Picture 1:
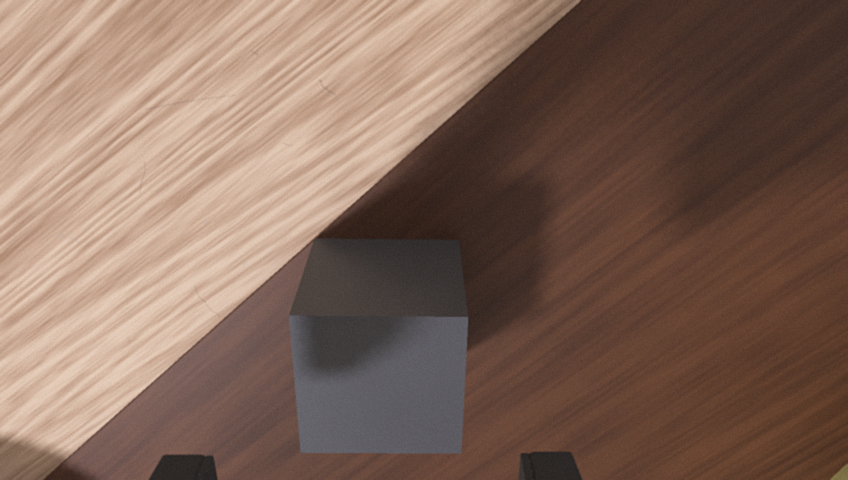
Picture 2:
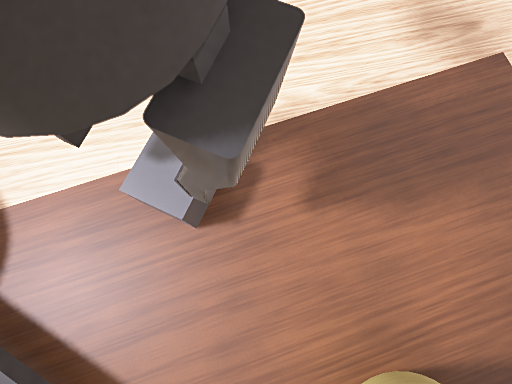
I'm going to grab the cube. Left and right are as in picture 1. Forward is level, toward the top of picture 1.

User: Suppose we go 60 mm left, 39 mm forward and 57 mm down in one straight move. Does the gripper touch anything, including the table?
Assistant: Yes
